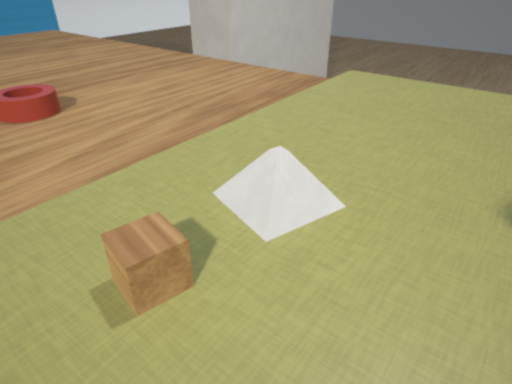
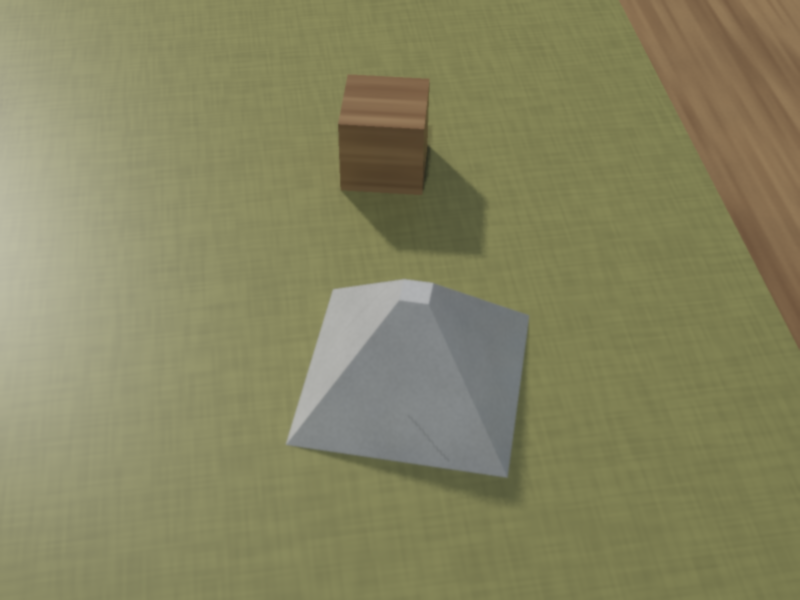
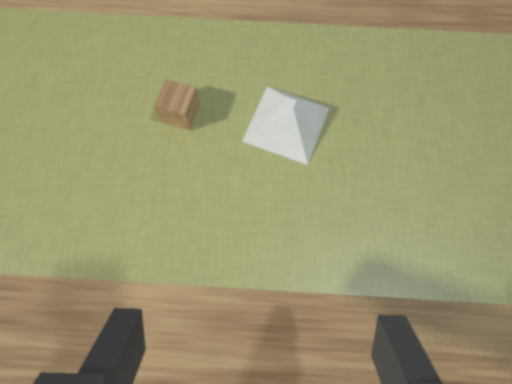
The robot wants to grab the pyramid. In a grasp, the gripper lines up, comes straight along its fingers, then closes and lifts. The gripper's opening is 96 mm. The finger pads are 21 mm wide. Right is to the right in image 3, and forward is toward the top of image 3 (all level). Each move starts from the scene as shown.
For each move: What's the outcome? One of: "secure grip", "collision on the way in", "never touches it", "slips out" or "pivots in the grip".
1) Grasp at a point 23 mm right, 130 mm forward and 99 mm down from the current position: collision on the way in
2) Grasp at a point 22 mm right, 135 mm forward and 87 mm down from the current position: slips out
